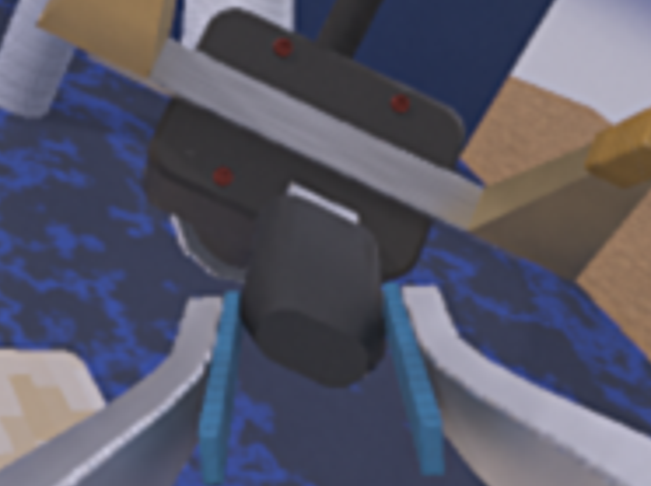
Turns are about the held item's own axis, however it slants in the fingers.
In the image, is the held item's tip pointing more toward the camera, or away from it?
Away
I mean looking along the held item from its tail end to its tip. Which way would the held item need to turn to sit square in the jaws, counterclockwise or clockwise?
Counterclockwise
